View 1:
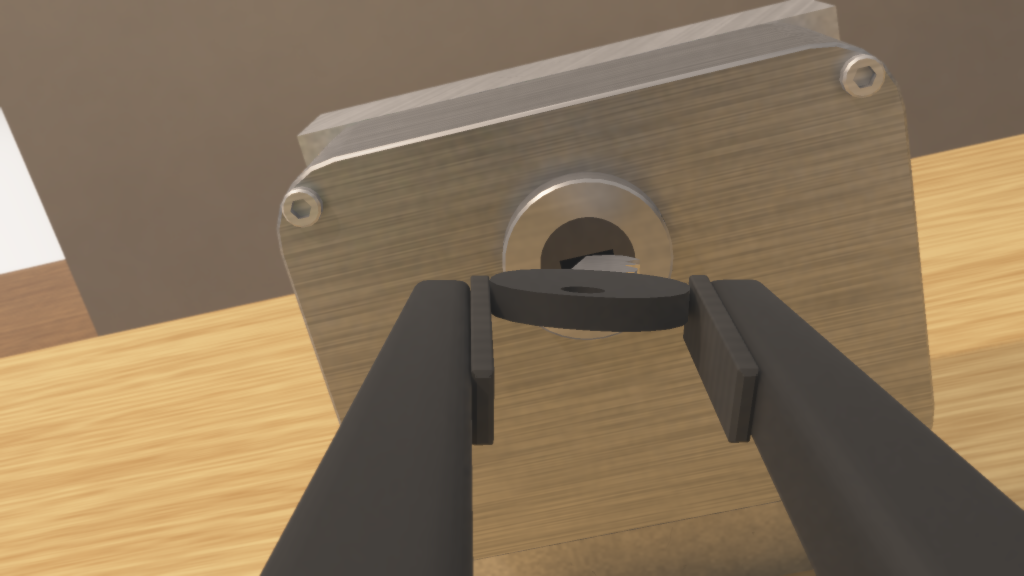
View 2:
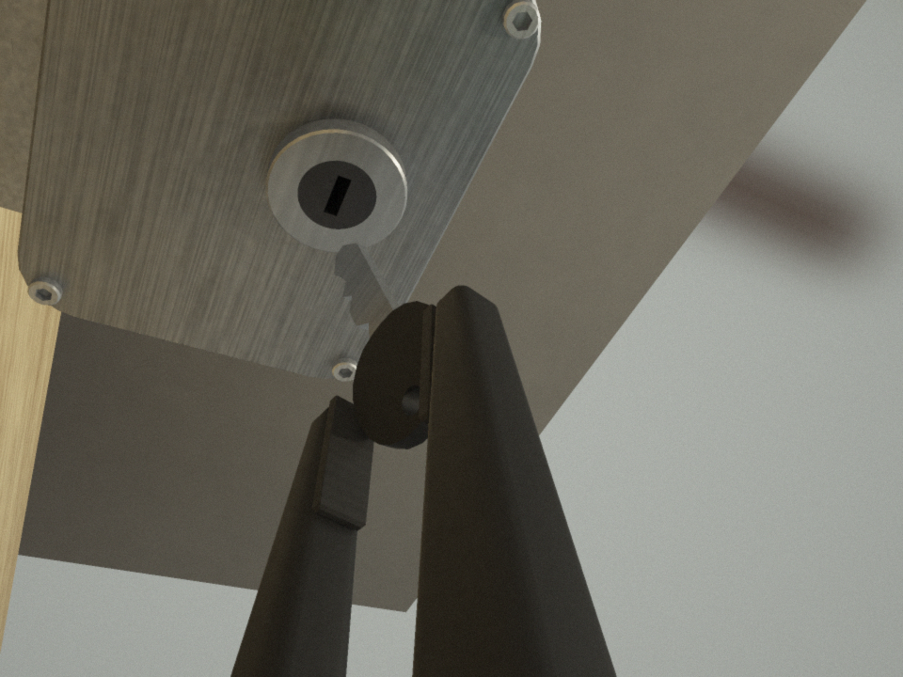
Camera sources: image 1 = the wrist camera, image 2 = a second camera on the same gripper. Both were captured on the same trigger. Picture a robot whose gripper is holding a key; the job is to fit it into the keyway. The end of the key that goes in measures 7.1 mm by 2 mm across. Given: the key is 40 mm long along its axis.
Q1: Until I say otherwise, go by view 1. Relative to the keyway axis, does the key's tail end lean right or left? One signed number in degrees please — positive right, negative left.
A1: -7
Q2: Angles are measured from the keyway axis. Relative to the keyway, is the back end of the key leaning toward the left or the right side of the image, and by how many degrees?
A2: Toward the left side, 7 degrees
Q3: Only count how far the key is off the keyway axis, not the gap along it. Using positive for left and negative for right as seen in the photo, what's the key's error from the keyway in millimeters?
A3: -3.7 mm
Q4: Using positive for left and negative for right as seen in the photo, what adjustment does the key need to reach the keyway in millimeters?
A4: +3.7 mm
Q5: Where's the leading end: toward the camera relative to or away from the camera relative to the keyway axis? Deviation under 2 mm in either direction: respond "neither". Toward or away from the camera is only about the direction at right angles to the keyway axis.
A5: toward
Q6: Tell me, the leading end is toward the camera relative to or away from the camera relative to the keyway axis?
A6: toward
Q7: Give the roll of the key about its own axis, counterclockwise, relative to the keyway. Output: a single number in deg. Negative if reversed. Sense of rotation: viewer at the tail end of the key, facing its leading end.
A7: -15
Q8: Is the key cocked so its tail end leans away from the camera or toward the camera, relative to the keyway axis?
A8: toward
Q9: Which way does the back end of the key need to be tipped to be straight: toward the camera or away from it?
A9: The back end needs to be tipped away from the camera.
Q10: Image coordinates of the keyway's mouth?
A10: [587, 262]
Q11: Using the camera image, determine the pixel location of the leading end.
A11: [616, 263]
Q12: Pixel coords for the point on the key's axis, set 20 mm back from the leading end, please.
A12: [600, 283]
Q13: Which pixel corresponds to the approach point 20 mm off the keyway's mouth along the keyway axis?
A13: [597, 318]
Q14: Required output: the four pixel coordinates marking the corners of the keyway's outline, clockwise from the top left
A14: [559, 260], [612, 248], [616, 264], [563, 276]
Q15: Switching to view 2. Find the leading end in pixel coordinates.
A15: [344, 252]
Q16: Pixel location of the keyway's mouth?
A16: [337, 196]
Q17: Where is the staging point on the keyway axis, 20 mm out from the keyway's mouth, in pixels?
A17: [334, 266]
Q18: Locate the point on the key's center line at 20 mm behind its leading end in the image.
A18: [382, 327]
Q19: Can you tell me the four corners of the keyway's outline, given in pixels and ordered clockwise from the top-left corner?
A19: [338, 175], [351, 179], [336, 216], [323, 211]
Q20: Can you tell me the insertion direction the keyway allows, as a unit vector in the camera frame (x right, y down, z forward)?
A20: [-0.09, -0.66, 0.75]
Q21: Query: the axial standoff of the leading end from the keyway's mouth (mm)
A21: 10.1 mm
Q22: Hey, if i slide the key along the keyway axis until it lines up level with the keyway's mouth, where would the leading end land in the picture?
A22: [345, 218]
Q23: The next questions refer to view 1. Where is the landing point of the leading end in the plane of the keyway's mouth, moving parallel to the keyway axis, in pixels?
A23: [610, 238]
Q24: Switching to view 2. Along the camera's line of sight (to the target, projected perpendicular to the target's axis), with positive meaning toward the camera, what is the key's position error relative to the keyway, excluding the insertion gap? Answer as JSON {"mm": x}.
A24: {"mm": -4.3}
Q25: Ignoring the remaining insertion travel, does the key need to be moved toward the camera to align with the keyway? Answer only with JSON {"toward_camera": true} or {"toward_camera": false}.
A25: {"toward_camera": true}
